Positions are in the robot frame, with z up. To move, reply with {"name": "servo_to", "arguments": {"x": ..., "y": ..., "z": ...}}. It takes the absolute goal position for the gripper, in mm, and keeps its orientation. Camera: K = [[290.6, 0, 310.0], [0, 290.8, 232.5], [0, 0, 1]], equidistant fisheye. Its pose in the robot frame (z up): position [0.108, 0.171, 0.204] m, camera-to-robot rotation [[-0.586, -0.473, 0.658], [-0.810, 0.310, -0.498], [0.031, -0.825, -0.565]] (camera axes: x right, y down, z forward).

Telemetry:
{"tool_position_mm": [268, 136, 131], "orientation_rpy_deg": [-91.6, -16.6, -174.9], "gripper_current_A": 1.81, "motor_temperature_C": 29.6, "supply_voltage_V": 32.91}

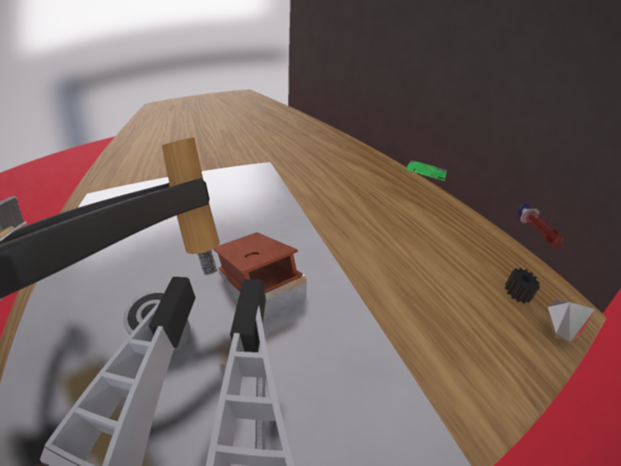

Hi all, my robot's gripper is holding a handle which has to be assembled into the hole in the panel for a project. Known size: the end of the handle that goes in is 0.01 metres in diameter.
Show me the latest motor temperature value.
29.6 C
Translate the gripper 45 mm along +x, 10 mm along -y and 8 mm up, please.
{"name": "servo_to", "arguments": {"x": 313, "y": 126, "z": 139}}
